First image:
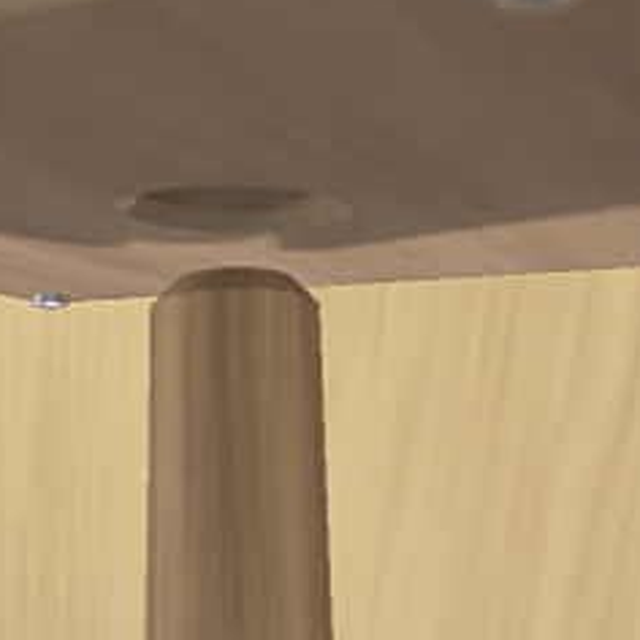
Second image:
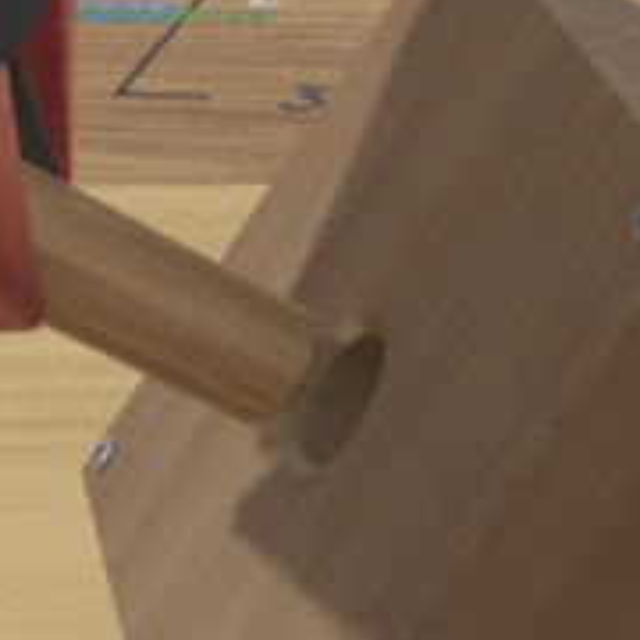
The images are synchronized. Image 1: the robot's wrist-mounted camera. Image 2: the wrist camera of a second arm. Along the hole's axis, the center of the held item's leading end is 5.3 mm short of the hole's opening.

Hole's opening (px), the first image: x=236, y=211
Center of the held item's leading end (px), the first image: x=234, y=280
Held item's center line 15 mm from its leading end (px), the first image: x=237, y=491
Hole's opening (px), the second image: x=333, y=394
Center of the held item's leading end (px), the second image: x=289, y=373
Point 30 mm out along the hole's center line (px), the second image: x=75, y=269
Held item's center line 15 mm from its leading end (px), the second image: x=167, y=310
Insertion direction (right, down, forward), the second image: [0.76, 0.44, 0.47]
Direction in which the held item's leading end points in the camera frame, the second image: [0.72, 0.45, 0.53]
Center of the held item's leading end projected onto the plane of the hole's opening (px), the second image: x=333, y=394
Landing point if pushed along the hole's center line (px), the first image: x=236, y=211

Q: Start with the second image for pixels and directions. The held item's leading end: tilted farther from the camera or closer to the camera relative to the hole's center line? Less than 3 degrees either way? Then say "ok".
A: Farther

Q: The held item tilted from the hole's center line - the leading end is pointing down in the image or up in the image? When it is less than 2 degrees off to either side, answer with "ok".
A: ok
